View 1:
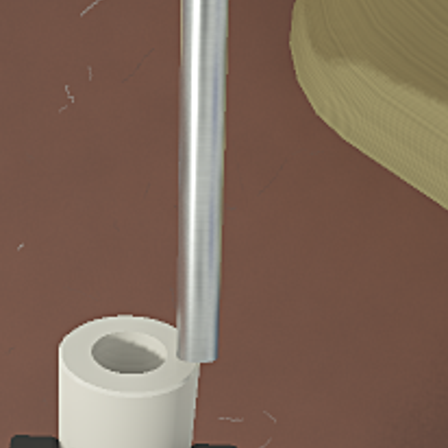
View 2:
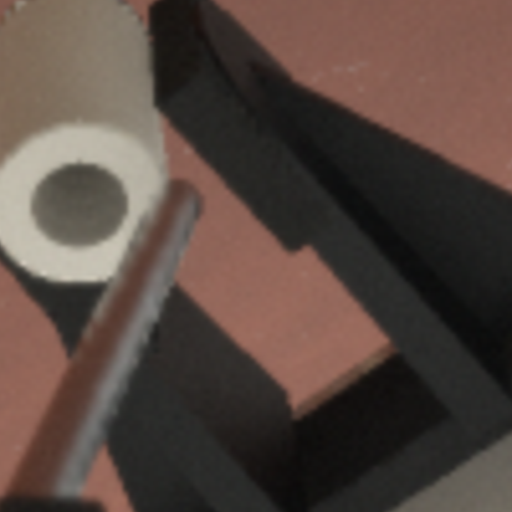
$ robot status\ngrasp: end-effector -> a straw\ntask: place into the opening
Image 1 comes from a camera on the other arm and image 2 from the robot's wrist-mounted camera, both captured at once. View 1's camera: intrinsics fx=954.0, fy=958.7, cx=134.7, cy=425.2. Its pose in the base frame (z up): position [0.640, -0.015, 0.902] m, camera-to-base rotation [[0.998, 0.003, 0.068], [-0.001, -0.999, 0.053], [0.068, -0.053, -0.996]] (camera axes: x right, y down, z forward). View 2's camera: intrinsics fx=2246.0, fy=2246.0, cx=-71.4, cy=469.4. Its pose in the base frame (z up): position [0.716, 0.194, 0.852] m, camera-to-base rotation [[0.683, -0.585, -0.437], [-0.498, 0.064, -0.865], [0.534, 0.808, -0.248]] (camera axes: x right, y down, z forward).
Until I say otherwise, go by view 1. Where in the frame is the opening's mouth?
[129, 352]
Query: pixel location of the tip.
[197, 356]
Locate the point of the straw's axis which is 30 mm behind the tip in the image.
[203, 82]
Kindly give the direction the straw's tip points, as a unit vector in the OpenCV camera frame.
[0.01, 0.92, 0.38]
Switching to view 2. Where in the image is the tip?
[177, 203]
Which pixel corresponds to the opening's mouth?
[79, 205]
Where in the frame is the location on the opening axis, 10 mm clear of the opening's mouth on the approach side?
[83, 258]
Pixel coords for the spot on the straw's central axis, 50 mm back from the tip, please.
[77, 417]
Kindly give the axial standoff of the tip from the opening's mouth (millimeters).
3 mm
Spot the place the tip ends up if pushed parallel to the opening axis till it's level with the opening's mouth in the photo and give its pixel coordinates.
[175, 188]
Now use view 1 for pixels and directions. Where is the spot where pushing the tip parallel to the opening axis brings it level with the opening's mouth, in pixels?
[195, 377]
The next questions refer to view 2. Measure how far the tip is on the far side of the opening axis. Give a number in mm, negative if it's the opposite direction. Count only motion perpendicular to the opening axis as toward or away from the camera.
-1
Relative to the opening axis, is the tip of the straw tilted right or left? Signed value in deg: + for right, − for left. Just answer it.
11
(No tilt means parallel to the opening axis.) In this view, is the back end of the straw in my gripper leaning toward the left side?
Yes
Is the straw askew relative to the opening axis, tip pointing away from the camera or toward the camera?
away
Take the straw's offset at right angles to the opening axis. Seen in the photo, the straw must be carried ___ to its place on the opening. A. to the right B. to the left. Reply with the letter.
B
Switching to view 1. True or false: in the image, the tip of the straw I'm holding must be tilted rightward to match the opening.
False
